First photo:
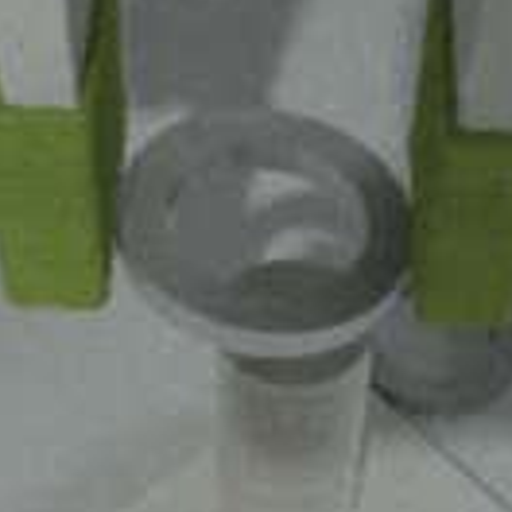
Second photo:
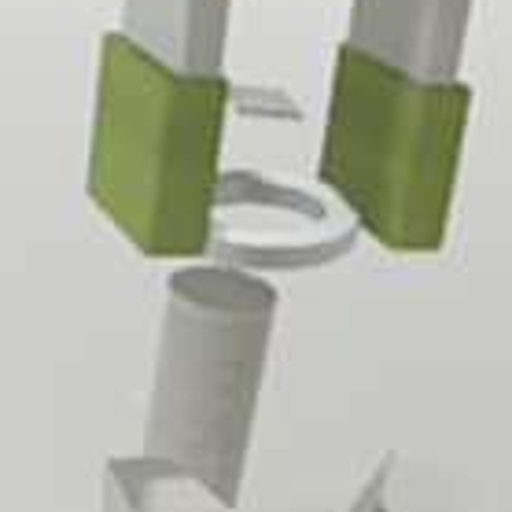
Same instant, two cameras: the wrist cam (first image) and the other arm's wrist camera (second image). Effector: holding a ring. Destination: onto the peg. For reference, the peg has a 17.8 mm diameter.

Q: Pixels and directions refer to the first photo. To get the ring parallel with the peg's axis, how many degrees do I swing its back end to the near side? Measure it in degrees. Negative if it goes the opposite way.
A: -0.2

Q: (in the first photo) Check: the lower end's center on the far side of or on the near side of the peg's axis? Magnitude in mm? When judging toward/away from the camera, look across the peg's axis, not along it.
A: 1.7 mm to the far side

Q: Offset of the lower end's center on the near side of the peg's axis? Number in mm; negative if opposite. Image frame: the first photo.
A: -1.7

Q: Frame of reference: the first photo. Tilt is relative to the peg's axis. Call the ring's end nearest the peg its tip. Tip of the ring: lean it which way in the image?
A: Right

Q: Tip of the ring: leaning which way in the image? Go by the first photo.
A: Left
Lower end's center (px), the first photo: (263, 241)
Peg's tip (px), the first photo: (293, 321)
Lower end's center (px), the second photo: (258, 230)
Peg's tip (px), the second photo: (223, 288)
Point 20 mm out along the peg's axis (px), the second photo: (242, 168)
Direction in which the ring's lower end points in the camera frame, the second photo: [0.01, 0.90, 0.43]
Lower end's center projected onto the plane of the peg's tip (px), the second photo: (248, 292)
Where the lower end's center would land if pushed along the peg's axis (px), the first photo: (261, 307)

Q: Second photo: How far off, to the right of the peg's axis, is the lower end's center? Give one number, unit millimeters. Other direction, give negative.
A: 4.0

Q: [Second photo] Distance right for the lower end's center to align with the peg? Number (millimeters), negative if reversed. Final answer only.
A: -4.0
